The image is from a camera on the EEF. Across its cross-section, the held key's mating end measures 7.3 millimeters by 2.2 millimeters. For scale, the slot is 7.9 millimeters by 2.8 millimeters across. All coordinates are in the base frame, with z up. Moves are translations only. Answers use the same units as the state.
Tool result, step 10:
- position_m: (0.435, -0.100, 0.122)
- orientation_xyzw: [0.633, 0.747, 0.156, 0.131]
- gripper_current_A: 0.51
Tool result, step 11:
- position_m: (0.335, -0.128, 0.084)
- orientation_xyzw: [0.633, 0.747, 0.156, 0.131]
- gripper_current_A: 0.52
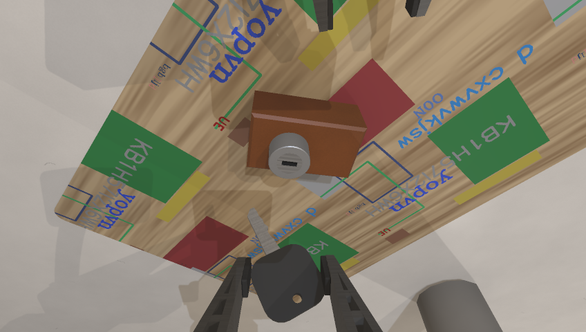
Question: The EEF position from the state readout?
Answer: (0.335, -0.128, 0.084)
